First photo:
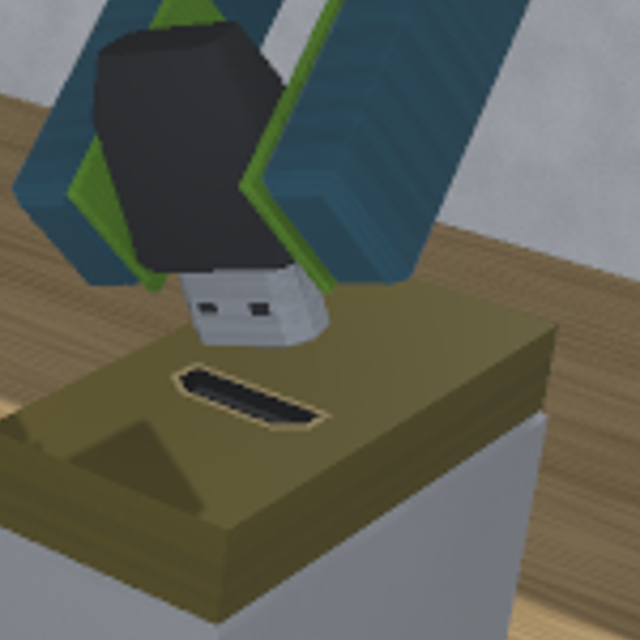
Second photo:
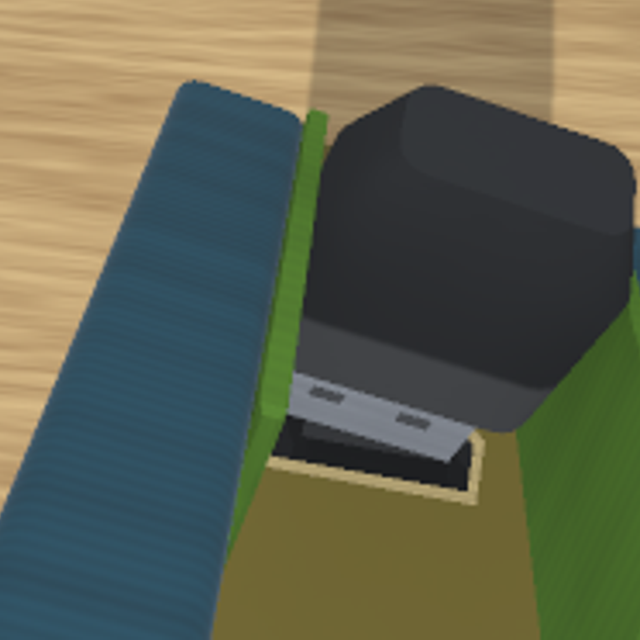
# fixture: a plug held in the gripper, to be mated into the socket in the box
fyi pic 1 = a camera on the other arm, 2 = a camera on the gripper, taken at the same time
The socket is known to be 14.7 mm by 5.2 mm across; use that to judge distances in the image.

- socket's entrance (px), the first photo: (243, 399)
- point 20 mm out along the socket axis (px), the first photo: (264, 209)
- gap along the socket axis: 7 mm
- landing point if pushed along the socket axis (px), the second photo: (363, 433)
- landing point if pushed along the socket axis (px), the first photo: (250, 402)
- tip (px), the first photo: (258, 336)
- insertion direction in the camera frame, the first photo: [-0.03, 0.88, 0.48]

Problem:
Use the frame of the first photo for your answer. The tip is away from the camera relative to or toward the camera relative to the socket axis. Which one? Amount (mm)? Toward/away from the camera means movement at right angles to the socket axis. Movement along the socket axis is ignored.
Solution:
1 mm toward
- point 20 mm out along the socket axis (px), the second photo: (359, 342)

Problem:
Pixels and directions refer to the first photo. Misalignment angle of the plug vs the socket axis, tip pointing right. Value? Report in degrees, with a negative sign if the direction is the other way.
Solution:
+21

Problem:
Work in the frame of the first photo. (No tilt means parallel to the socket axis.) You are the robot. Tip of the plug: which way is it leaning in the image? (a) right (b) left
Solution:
a
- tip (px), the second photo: (358, 403)
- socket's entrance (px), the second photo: (375, 436)
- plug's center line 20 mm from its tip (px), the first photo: (200, 147)

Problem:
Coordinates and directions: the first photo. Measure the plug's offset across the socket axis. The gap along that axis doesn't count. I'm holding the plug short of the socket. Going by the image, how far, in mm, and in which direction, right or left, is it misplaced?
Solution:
1 mm, right

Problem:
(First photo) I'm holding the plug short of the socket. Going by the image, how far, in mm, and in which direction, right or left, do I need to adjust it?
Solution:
1 mm, left
